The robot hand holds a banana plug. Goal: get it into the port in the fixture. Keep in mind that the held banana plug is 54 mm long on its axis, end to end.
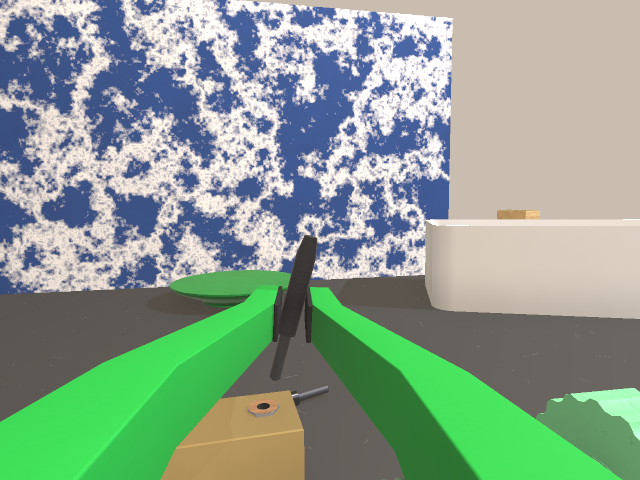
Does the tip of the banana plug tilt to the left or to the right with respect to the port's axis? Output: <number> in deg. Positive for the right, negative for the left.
-14.5
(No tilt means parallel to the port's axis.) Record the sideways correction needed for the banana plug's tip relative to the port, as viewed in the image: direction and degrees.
Right, 14.5°
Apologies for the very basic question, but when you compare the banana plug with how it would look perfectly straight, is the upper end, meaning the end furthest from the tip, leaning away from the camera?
No
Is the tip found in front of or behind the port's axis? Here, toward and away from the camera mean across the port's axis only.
Behind
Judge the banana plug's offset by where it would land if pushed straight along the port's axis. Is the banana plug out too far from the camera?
Yes
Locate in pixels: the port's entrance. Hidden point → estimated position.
(263, 406)
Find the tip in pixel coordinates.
(274, 378)
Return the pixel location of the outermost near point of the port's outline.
(263, 409)
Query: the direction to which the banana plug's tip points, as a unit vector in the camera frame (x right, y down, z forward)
[-0.25, 0.96, 0.13]
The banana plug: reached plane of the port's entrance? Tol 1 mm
No
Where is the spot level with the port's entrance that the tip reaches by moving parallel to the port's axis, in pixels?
(274, 391)
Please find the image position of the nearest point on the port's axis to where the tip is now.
(263, 392)
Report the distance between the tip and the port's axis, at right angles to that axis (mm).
10.9 mm
